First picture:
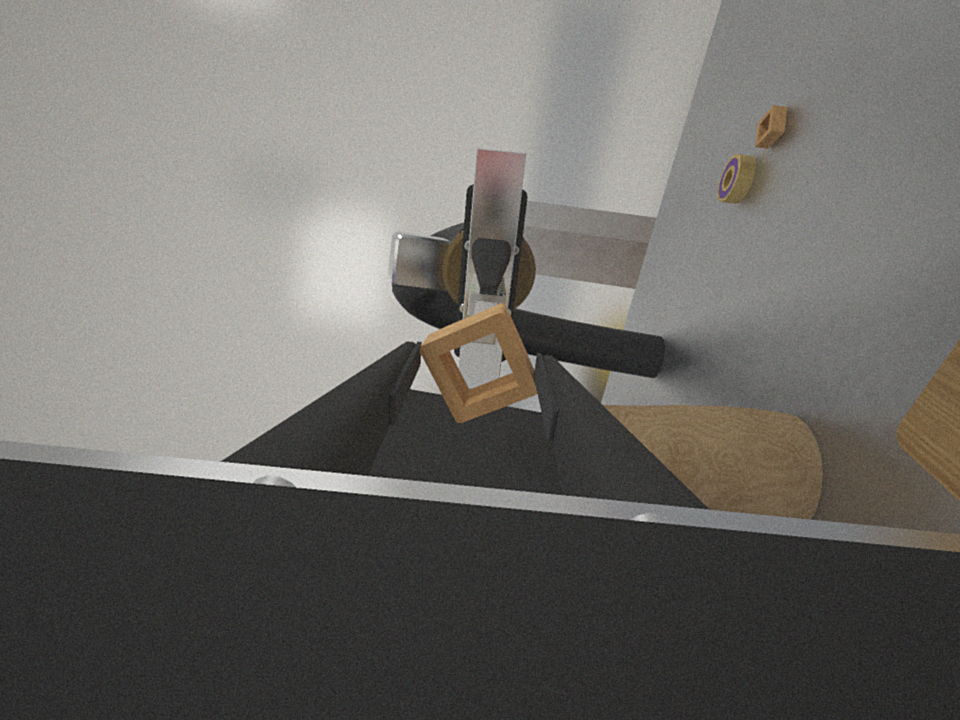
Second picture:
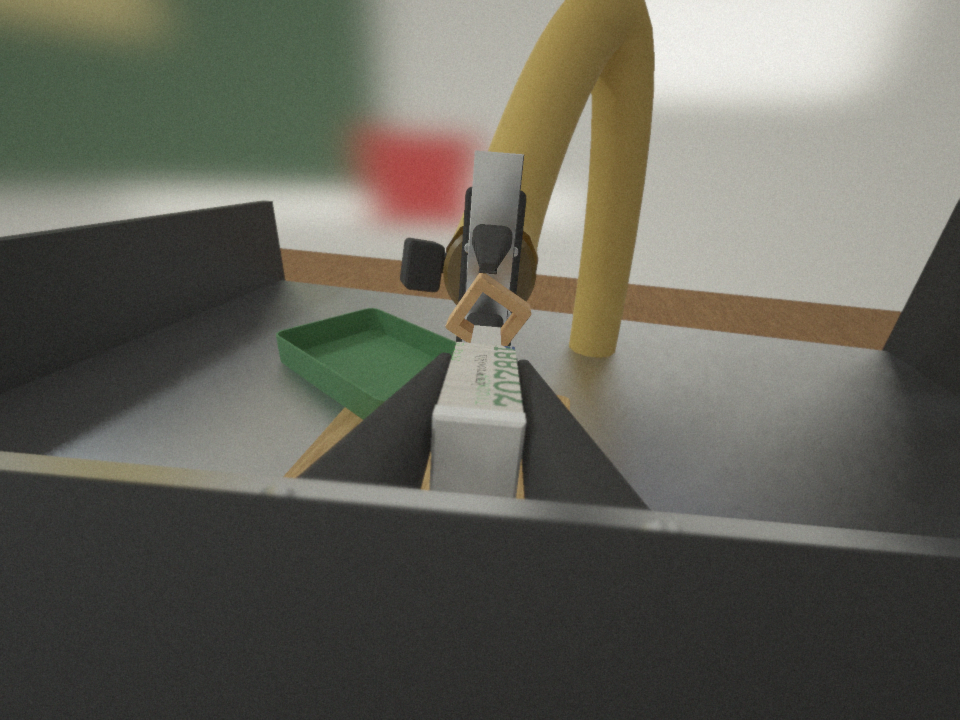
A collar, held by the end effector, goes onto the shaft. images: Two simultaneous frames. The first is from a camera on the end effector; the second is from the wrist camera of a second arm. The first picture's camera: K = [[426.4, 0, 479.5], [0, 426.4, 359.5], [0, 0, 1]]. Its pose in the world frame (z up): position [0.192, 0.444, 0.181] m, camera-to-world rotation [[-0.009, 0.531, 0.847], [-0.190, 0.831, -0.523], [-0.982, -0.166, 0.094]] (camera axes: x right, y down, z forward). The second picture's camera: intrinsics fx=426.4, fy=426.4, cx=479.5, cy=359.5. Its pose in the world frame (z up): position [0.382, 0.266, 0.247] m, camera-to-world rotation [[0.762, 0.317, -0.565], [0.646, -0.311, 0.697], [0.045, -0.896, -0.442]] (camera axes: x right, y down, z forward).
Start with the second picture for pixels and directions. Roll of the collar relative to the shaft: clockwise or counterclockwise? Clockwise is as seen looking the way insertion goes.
counterclockwise

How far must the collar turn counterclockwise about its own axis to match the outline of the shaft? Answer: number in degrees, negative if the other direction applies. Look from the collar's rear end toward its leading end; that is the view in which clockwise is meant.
-30

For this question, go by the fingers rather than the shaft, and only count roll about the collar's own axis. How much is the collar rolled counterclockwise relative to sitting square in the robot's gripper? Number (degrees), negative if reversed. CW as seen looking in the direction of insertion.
30
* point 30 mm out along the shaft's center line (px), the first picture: [481, 366]
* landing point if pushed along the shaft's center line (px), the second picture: [486, 338]
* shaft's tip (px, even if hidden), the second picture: [486, 338]
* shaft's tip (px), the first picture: [484, 332]
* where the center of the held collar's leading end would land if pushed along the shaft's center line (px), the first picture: [484, 332]
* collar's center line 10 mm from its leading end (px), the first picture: [479, 369]
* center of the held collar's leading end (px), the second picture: [487, 320]
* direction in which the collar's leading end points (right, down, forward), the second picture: [-0.05, 0.39, -0.92]
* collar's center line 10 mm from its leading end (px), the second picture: [488, 312]
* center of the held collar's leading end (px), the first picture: [482, 356]
